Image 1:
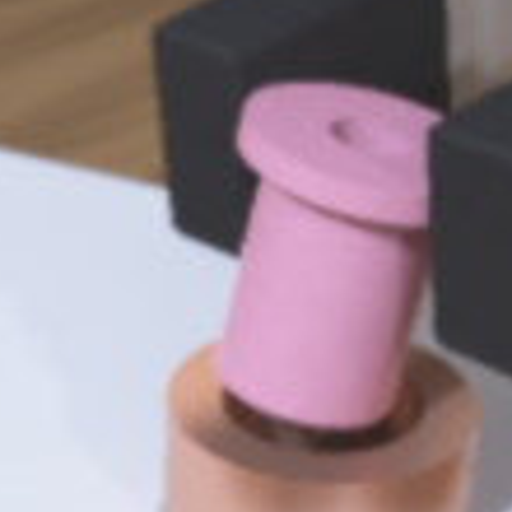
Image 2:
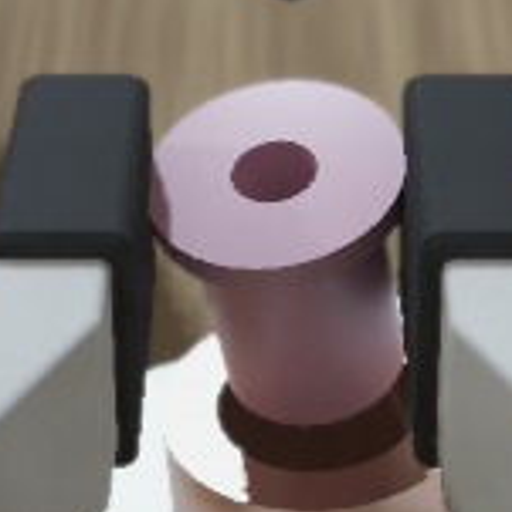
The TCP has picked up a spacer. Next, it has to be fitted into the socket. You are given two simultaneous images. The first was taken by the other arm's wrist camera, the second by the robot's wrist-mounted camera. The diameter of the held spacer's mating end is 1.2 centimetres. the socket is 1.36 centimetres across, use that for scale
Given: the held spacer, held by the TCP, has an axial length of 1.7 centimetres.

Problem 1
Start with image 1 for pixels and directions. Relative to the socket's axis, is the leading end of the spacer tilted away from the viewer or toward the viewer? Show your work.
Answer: If it were straight, the spacer would be seen about 60° from end-on
It's seen about 64° from end-on
Its top leans 64 - 60 = 4° away from the viewer, so its leading end points toward the viewer
Answer: toward

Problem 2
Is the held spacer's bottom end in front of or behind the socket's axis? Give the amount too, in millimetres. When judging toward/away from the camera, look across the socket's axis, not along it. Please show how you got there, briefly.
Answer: Image 1: leading end at (303, 380), socket at (322, 399)
Image 2: leading end at (314, 354), socket at (318, 402)
Let g be the gap along the axis, d the offset away from image 1's camera, and s the offset to the right in image 1
s ≈ -1.4 mm
In image 1 it looks 1.2 mm out along the axis: 0.86 g + 0.51 d = 1.2
In image 2 it looks 3.2 mm out along the axis: 0.76 g - 0.5 d - 0.42 s = 3.2
Solving: g = 2.4 mm, d = -1.6 mm
Answer: in front, 1.6 mm

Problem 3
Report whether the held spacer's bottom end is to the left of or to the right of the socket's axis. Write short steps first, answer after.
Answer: Leading end at (303, 380), socket at (322, 399)
Gap along the axis ≈ 2.3 mm
Pushed straight in, it lands at (300, 410)
Its miss has a component of 20.7 px to the left
Scale that way ≈ 15.14 px/mm
Offset = 20.7 / 15.14 = 1.4 mm
Answer: left

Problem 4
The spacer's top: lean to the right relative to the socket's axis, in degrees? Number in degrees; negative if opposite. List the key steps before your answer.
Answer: Leading end at (303, 380)
10 mm back along its center line: (341, 243)
If it were straight, that would be at (312, 243)
The difference has a component of 28.7 px to the right
At about 15.8 px/mm, that's 28.7 / 15.8 = 1.8 mm
Its top leans asin(1.8 / 10) = 10° that way, so its leading end points to the left
Answer: +10

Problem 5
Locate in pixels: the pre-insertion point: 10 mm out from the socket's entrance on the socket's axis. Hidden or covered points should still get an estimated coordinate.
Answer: (332, 265)

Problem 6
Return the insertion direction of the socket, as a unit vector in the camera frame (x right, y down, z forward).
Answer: [-0.04, 0.82, 0.58]

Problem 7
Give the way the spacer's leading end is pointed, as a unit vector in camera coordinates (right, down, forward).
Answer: [-0.22, 0.83, 0.52]

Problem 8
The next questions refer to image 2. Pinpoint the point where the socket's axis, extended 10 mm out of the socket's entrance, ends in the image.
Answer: (309, 282)

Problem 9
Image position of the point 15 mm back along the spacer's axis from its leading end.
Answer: (280, 197)

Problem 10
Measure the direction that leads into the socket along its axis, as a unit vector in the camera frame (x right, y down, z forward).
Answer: [0.06, 0.82, 0.56]

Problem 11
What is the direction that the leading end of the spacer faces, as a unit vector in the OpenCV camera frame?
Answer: [0.15, 0.71, 0.69]

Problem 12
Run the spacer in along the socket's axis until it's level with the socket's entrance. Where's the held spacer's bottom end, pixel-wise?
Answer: (316, 381)
